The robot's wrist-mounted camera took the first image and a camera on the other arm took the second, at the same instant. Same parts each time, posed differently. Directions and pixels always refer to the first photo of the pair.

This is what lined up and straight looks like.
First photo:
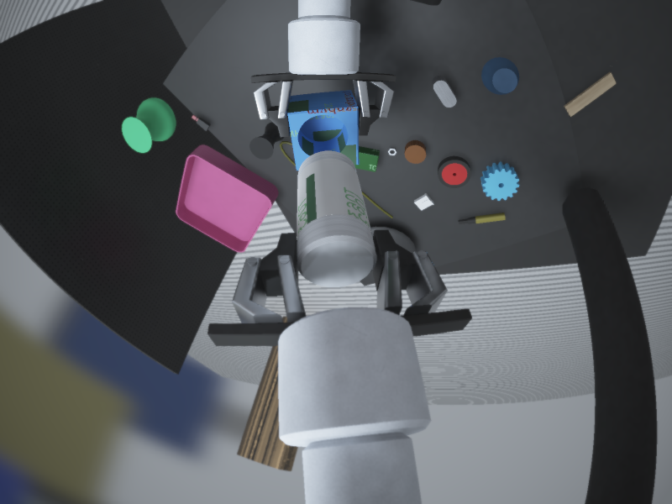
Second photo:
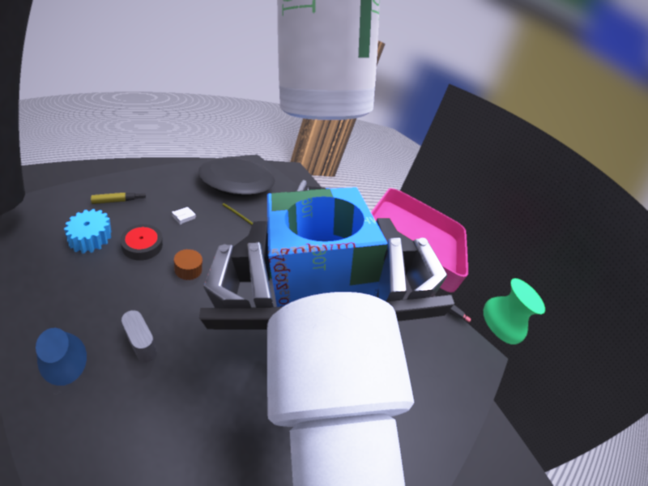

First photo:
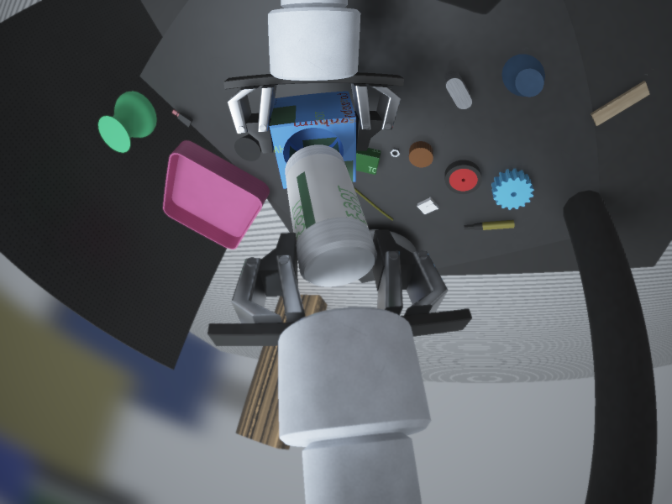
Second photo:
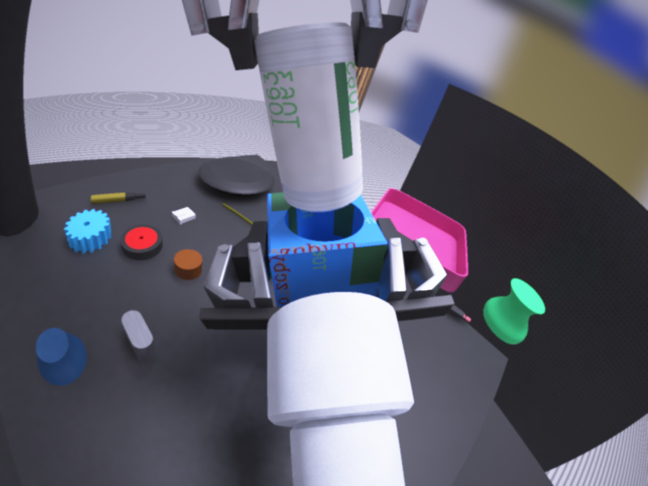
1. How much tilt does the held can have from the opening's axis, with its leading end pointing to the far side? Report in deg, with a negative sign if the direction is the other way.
-0.4
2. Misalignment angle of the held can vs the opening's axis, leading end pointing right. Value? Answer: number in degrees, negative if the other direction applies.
-7.0
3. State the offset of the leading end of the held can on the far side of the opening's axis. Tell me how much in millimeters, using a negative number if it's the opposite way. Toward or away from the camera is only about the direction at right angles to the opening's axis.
+2.6
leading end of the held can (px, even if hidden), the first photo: x=314, y=167
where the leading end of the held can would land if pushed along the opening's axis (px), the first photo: x=314, y=156

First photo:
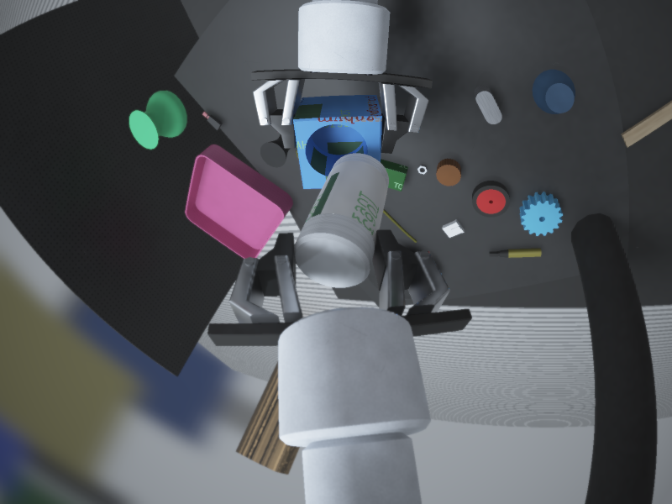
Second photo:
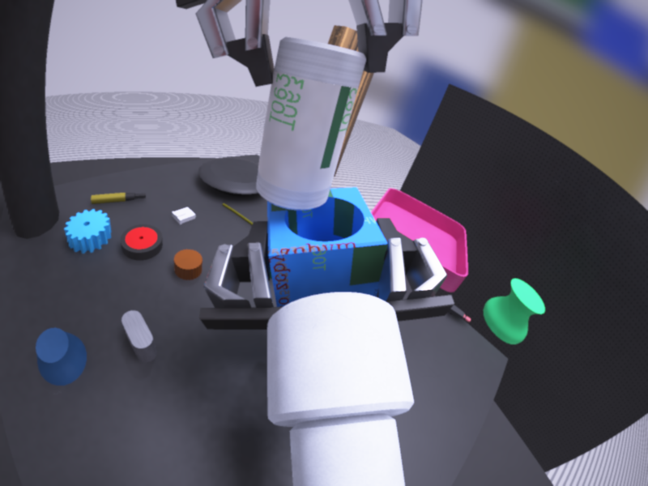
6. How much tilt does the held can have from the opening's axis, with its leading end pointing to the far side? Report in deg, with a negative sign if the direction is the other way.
+0.9
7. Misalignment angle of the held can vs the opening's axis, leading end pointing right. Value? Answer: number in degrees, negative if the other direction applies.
+12.2
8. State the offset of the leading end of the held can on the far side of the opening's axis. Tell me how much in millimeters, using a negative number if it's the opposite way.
+15.9
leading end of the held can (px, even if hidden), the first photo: x=360, y=177
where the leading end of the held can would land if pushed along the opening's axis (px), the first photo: x=360, y=171

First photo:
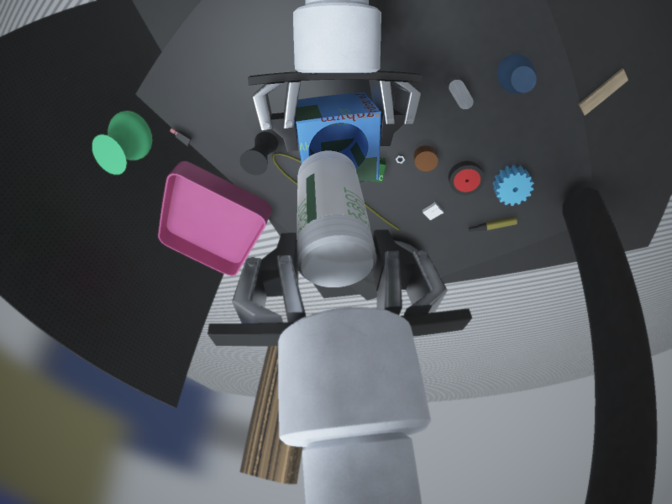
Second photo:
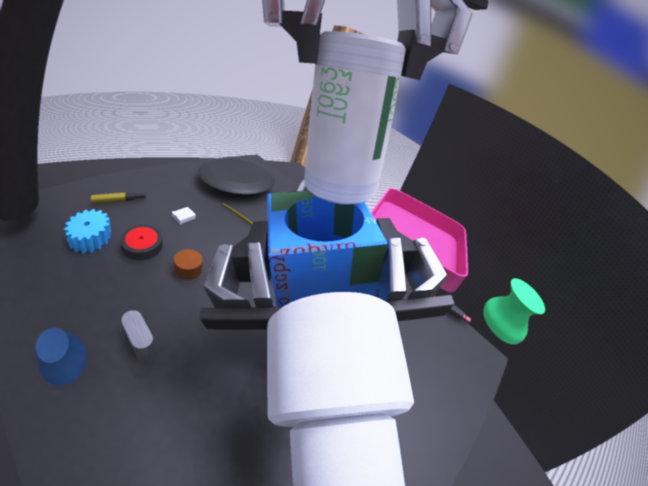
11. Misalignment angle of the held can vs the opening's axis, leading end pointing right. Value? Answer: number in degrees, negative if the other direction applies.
+5.5
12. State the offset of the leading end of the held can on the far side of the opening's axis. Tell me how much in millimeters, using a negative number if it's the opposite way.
+9.6
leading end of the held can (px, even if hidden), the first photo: x=327, y=174
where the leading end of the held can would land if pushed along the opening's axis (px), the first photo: x=324, y=166

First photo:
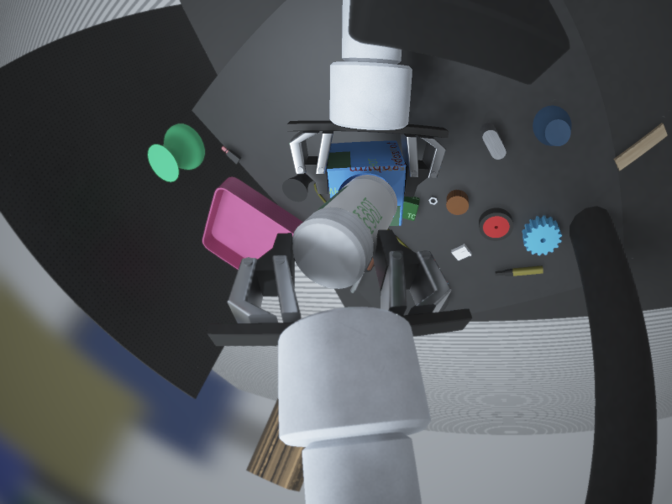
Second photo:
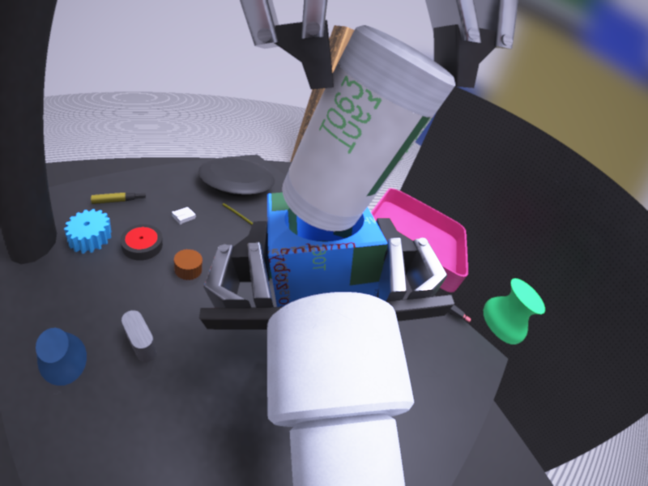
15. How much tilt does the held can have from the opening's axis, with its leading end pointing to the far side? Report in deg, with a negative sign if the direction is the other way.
+17.0
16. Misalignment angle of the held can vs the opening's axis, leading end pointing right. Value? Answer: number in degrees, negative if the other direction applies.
+18.5
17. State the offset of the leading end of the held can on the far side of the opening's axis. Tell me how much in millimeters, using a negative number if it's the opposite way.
-5.4
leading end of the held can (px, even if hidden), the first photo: x=370, y=201
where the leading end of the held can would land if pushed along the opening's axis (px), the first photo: x=369, y=190

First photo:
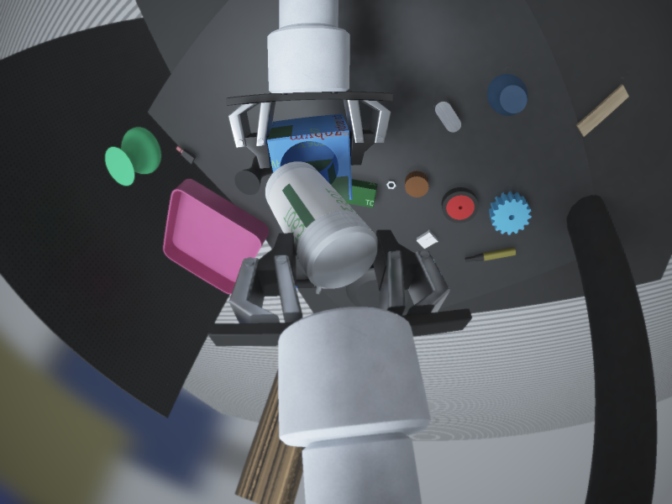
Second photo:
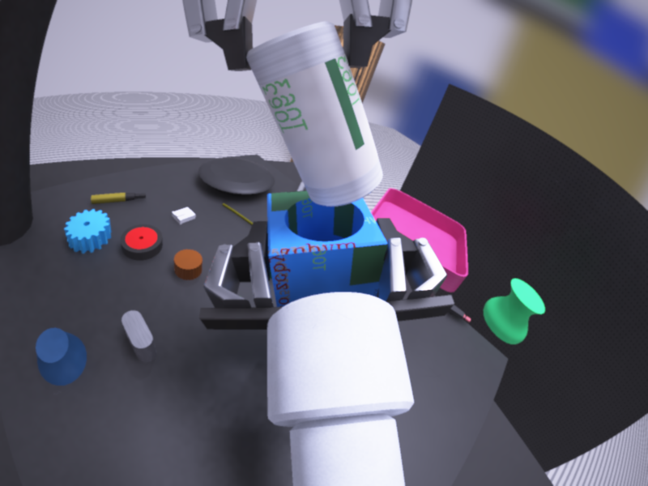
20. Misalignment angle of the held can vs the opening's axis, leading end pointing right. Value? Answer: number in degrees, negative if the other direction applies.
-20.5
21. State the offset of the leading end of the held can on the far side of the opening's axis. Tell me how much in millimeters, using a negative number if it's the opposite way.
+7.6
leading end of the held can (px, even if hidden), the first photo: x=292, y=187
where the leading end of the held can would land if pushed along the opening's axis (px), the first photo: x=293, y=177
